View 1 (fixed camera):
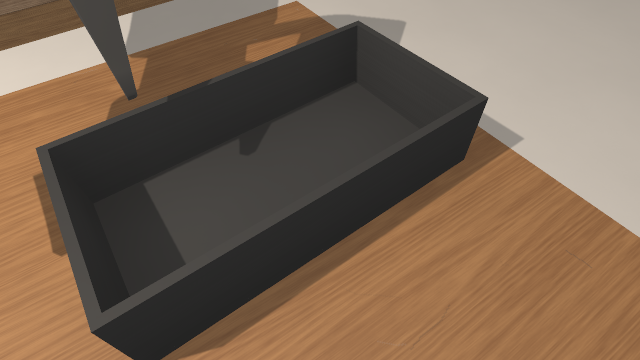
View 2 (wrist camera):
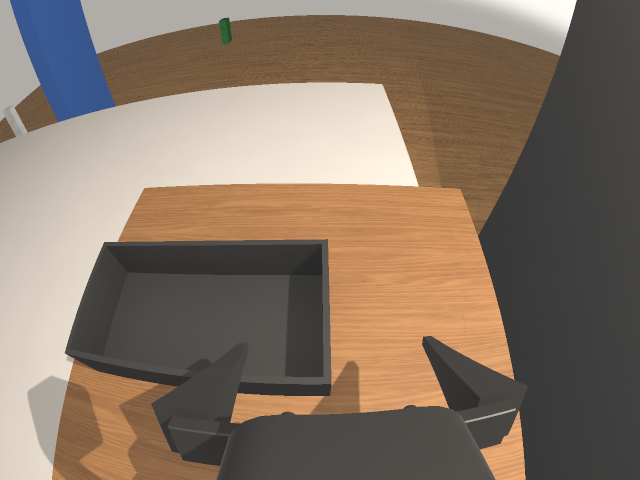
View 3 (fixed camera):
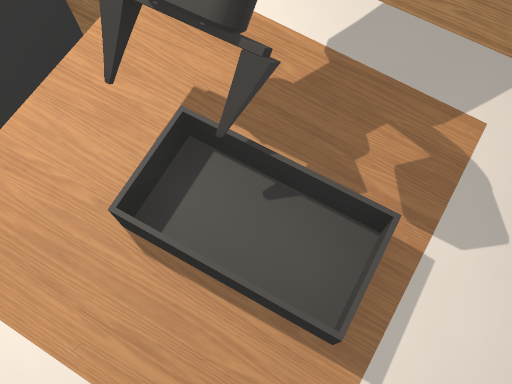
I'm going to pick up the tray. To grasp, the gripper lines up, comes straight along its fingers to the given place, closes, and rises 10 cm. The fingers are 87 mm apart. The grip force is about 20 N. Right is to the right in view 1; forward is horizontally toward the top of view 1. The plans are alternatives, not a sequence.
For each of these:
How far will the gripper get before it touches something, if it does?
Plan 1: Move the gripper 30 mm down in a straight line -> About 20 mm
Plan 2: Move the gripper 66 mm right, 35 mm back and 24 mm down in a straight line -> All the way
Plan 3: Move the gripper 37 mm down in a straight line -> About 21 mm
